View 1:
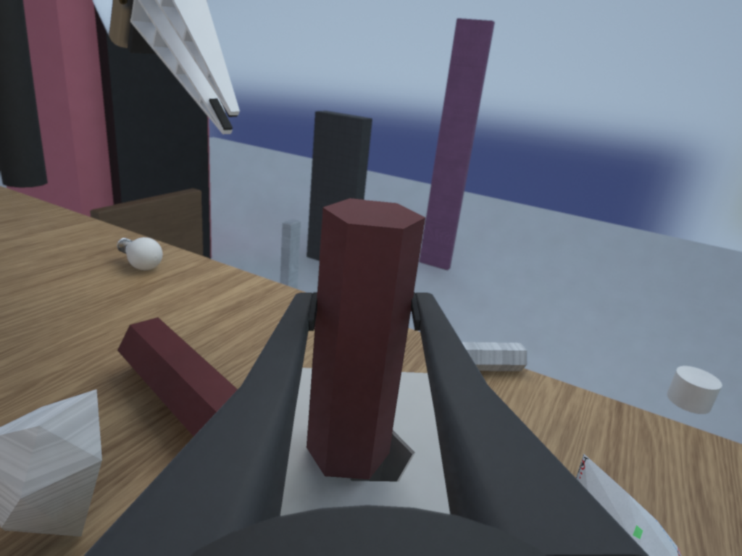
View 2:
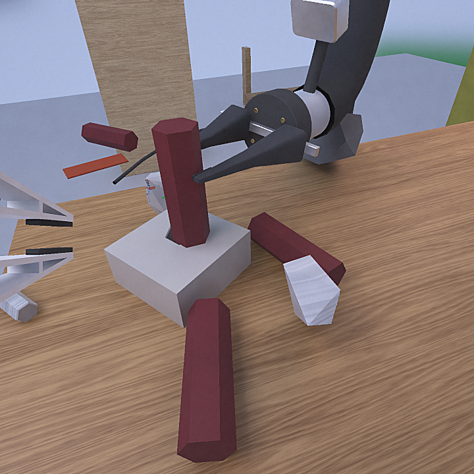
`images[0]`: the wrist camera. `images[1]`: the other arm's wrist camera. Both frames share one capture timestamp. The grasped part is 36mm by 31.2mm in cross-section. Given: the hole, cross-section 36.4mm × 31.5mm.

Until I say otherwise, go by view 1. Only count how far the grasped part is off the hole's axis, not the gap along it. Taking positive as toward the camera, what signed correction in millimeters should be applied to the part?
-1.4 mm
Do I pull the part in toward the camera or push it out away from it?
Push it out away from the camera, 1.4 mm.
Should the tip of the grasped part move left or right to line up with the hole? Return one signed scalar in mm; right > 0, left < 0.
10.3
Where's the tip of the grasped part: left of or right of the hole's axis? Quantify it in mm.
Left, 10.3 mm
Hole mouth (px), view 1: (371, 451)
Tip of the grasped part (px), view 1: (347, 450)
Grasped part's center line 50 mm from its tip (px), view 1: (358, 351)
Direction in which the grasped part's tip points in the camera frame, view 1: [-0.10, 0.91, 0.39]
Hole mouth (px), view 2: (184, 232)
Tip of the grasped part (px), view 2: (191, 235)
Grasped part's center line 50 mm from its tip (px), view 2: (185, 190)
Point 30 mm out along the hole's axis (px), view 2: (179, 206)
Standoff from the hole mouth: 0.2 mm
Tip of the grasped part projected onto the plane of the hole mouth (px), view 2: (191, 236)
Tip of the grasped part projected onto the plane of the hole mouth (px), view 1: (347, 450)
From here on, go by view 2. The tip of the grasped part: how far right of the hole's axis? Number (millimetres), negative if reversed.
6.7
